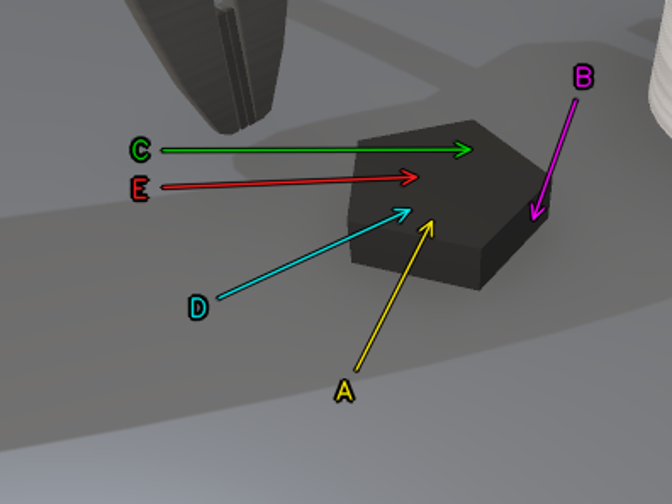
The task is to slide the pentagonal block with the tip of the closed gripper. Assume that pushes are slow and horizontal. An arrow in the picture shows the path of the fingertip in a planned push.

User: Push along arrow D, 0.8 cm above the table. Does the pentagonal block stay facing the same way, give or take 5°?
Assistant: Yes
